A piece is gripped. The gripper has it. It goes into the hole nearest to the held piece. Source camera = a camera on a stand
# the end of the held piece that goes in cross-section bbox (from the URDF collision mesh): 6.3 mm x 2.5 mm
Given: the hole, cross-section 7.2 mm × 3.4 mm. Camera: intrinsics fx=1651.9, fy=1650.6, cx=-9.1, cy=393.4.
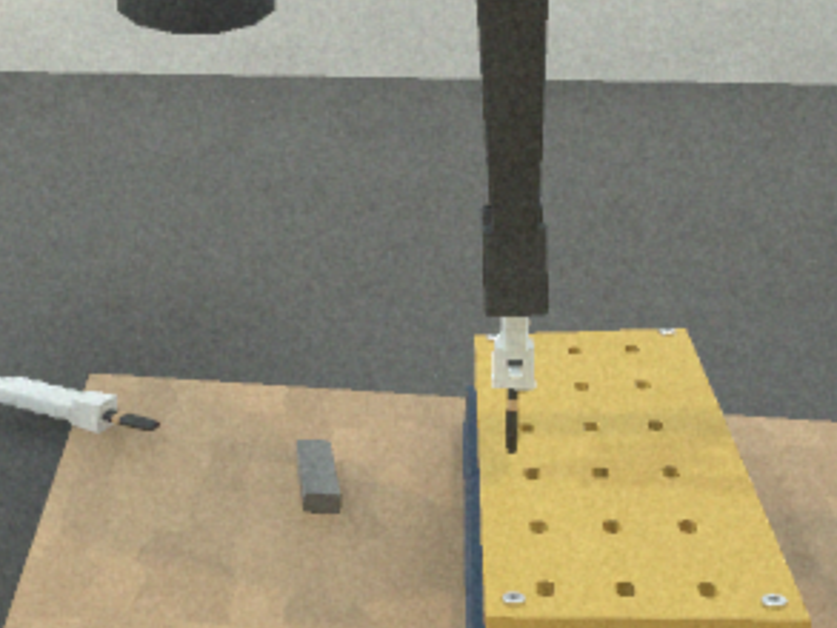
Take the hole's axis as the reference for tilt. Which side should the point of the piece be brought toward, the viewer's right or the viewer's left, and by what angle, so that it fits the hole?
The viewer's right, 2°

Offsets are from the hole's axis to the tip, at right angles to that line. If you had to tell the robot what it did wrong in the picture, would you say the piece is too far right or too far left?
I'd say it's too far left.

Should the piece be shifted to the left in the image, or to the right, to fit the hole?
It should be shifted to the right.

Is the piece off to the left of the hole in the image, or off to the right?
It's off to the left.
